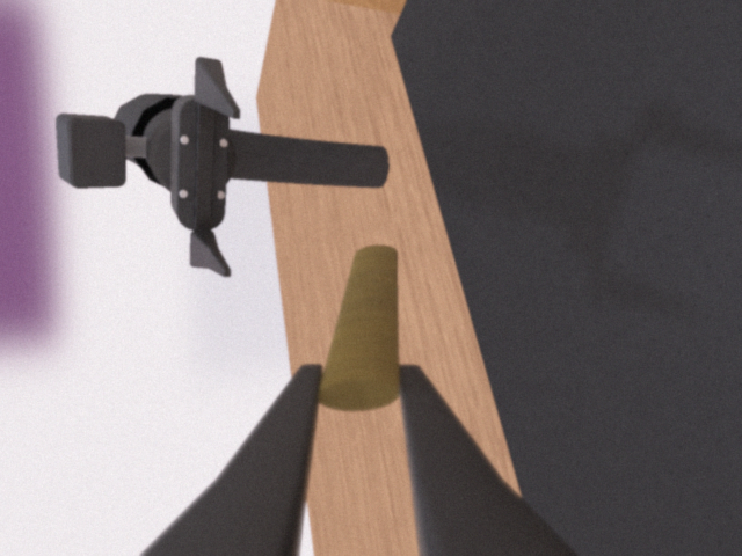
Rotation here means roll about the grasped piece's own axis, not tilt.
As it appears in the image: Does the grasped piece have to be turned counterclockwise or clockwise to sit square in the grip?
clockwise

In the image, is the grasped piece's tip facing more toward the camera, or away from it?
away
